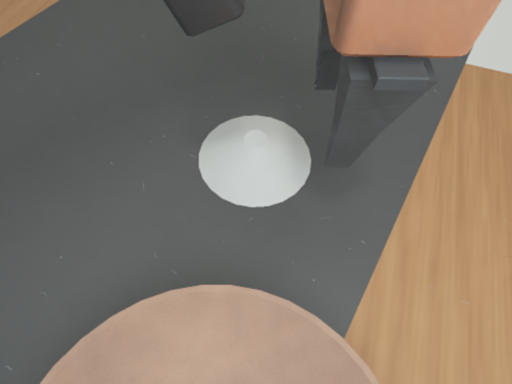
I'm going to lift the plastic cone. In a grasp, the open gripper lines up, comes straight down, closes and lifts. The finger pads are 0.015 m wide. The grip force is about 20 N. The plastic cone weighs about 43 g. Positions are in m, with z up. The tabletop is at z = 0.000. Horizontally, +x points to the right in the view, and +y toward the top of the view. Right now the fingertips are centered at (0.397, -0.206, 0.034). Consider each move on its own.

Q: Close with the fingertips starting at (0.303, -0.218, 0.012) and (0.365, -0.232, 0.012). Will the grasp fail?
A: Yes.

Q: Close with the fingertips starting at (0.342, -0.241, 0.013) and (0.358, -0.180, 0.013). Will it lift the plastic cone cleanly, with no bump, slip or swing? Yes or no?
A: No

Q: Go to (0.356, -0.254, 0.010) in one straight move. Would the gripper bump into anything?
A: Yes
